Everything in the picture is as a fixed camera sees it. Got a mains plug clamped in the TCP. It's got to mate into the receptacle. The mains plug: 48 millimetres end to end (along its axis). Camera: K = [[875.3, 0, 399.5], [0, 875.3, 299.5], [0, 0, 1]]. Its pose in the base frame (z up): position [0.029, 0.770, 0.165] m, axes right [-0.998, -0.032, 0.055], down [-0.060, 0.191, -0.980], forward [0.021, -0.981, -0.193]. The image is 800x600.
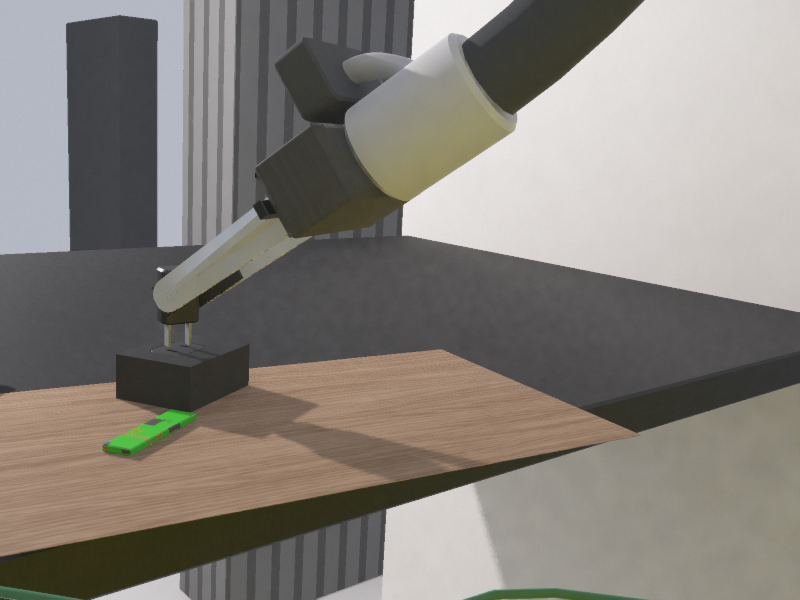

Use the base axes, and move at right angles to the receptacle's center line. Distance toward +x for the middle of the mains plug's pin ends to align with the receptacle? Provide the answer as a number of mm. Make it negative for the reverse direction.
0.0

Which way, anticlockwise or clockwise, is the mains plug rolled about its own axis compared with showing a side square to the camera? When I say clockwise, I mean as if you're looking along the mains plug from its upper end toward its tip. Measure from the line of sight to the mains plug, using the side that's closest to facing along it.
Anticlockwise

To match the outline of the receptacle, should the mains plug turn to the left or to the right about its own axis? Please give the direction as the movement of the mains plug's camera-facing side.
Right

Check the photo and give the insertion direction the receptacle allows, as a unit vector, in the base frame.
[0.00, 0.00, -1.00]

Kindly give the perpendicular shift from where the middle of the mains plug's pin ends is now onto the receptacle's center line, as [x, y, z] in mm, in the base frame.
[0.0, 0.0, 0.0]

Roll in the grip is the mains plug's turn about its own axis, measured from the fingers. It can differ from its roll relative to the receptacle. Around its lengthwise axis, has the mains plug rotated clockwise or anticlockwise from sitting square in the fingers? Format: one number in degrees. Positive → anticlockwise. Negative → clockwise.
-30

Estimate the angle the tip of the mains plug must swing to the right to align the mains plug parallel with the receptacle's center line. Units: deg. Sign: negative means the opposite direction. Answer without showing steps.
0

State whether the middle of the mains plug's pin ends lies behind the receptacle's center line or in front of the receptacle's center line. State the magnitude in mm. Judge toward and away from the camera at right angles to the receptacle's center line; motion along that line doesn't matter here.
Unclear from this view: somewhere between 7.0 mm in front and 3.0 mm behind. A closer look or another angle would help.
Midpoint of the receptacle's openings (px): (177, 348)
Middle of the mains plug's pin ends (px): (177, 345)
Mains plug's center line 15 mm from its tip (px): (178, 321)
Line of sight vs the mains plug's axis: 75°
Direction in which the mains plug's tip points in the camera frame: [-0.06, 0.98, 0.20]
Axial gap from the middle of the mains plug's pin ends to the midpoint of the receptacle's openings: 1.7 mm
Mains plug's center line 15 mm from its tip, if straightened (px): (178, 321)
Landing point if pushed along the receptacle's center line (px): (177, 348)
